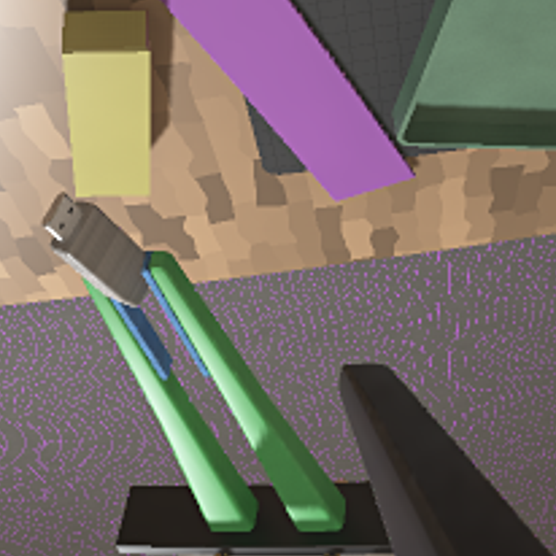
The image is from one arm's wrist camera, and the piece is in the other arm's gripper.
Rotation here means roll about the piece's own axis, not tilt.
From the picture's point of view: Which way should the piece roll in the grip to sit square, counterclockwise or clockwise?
Counterclockwise
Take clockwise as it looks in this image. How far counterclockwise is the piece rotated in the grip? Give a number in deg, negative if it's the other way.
-25
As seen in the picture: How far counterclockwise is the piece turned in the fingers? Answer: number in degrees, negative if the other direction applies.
-25
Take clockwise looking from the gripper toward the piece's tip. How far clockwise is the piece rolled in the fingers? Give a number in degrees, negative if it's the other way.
-25
